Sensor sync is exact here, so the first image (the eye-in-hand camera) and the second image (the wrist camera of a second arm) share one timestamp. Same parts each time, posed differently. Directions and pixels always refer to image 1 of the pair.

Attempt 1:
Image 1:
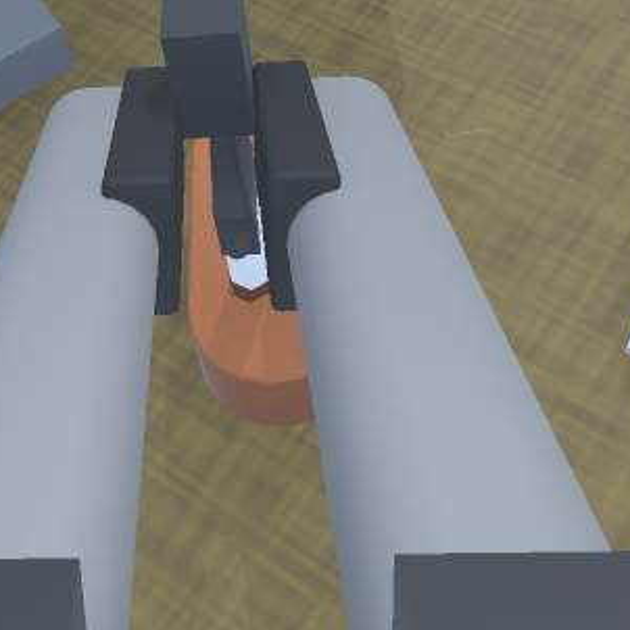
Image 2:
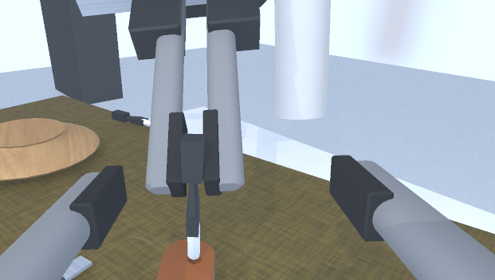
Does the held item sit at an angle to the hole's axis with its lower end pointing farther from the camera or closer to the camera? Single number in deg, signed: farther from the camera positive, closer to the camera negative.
0
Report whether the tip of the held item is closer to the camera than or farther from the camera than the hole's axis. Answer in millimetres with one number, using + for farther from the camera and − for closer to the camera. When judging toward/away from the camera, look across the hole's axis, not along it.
0
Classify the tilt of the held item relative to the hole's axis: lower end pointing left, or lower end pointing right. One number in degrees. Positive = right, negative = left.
0
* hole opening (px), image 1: (249, 281)

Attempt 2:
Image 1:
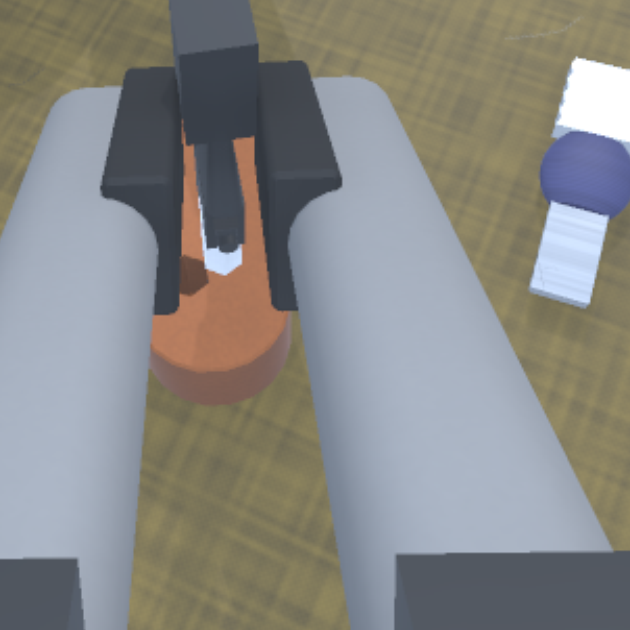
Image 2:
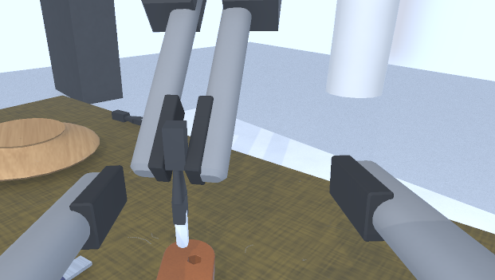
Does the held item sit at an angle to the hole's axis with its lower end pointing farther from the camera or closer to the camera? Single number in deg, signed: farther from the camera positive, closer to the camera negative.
-1
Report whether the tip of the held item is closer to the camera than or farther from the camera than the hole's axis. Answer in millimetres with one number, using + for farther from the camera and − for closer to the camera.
-1
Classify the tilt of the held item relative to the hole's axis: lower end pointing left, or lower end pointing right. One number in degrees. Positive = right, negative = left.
-2
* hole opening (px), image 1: (187, 275)

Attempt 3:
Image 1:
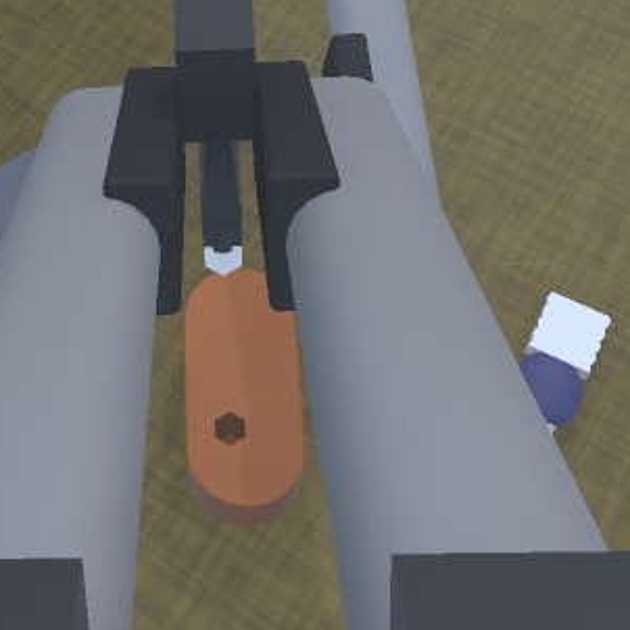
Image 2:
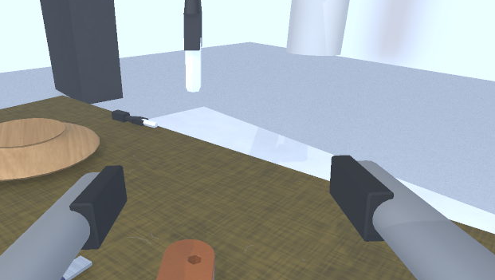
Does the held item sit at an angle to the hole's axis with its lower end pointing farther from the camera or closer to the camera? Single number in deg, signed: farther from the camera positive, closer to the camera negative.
0
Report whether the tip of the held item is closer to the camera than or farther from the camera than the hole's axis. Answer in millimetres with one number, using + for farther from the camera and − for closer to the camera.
0
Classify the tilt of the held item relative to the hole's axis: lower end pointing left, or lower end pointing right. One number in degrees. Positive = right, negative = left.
0
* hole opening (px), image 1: (230, 428)

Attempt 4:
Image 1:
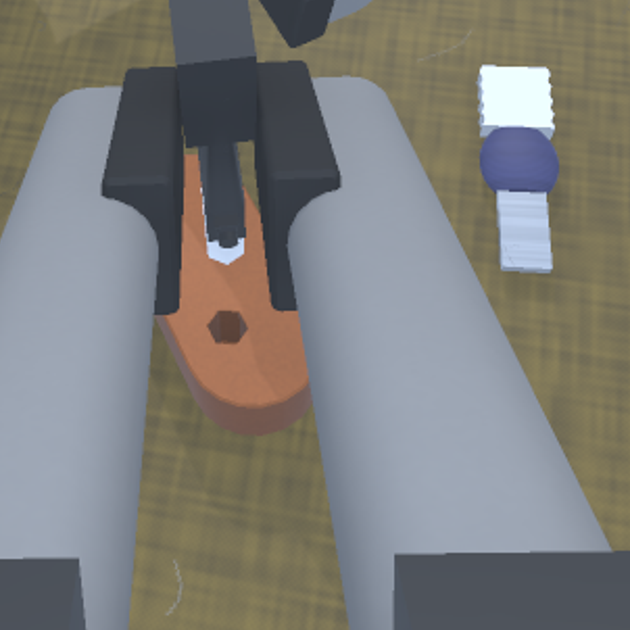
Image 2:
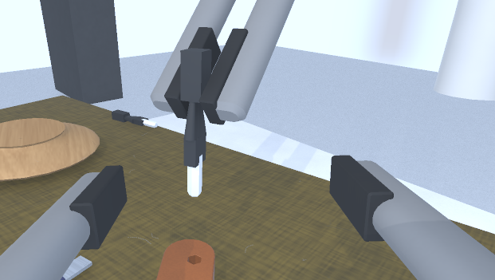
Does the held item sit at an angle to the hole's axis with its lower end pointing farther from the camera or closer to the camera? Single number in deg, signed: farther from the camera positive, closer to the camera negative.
2
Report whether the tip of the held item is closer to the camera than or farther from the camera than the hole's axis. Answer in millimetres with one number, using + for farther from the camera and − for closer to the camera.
-1
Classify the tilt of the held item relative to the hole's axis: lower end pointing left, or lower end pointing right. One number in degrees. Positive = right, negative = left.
0
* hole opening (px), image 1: (227, 327)

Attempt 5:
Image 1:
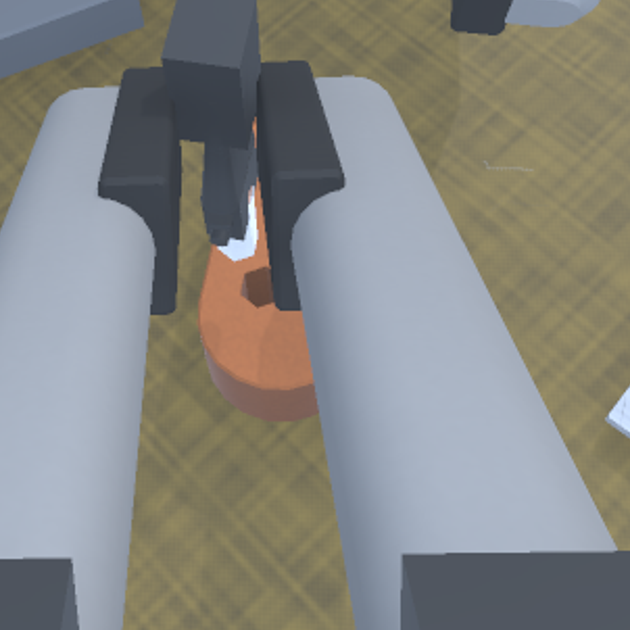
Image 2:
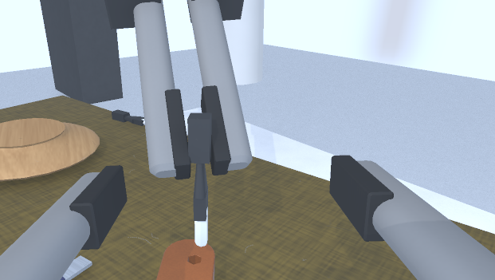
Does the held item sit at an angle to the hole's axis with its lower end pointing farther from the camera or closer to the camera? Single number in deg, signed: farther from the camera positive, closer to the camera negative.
3
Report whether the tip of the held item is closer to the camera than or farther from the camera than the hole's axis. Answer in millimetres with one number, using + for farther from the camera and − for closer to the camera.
2
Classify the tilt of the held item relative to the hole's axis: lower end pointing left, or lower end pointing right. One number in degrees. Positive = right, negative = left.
0
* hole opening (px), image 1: (261, 286)
